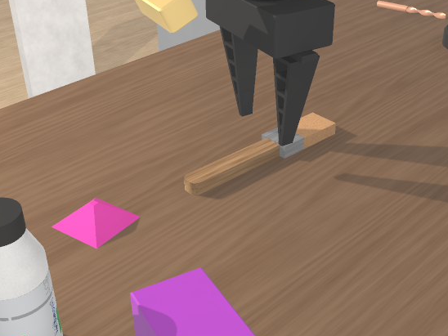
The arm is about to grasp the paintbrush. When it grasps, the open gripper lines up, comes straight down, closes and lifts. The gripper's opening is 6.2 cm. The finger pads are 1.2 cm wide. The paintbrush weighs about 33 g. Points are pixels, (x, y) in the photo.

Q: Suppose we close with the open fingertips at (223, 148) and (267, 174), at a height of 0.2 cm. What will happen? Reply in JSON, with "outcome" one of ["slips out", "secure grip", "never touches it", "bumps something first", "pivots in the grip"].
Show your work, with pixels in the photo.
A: Way in: clear.
The fingers overlap it by 1.0 cm from their tips.
Width at the pads: 1.7 cm
Once gripped, the pads press on it head-on.
Weight: about 33 g
Center of mass: (269, 148), 2.8 cm horizontally from the middle of where it's gripped
The pads can hold that.
Answer: {"outcome": "secure grip"}
